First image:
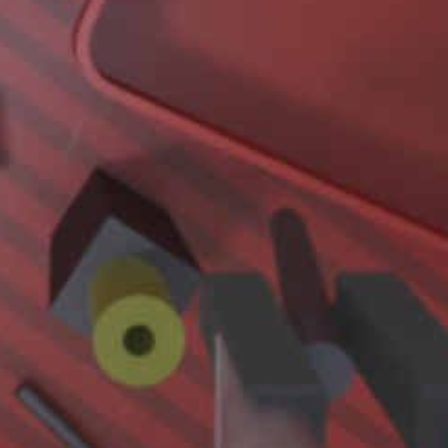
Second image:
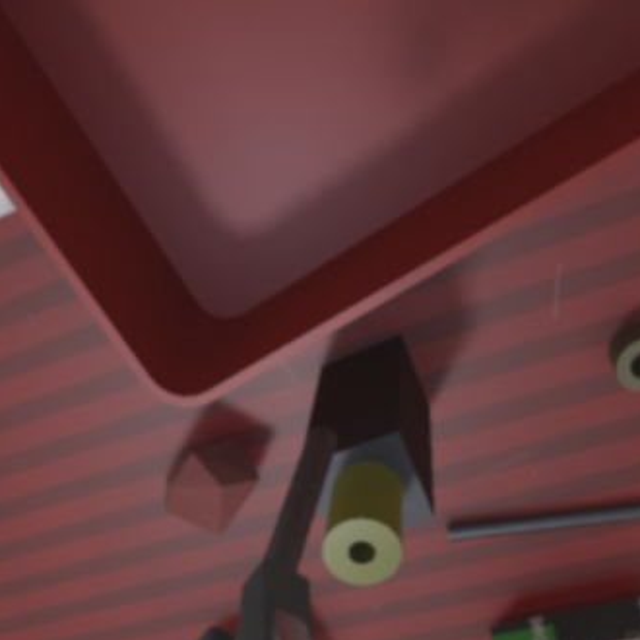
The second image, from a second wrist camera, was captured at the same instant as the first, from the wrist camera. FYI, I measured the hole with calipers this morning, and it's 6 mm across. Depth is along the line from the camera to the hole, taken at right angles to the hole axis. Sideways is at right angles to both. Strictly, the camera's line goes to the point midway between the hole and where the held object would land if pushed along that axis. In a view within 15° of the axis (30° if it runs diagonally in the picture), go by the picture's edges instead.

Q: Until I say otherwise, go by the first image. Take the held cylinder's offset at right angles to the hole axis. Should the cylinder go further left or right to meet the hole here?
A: left

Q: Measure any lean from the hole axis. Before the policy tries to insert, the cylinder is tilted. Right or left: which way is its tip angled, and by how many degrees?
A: Right, 11 degrees

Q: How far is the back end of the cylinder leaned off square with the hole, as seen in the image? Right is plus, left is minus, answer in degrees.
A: -11°

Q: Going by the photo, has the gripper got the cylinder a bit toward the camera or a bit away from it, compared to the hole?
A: A bit toward the camera, 9.8 mm.

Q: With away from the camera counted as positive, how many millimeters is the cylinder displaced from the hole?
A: -9.8 mm
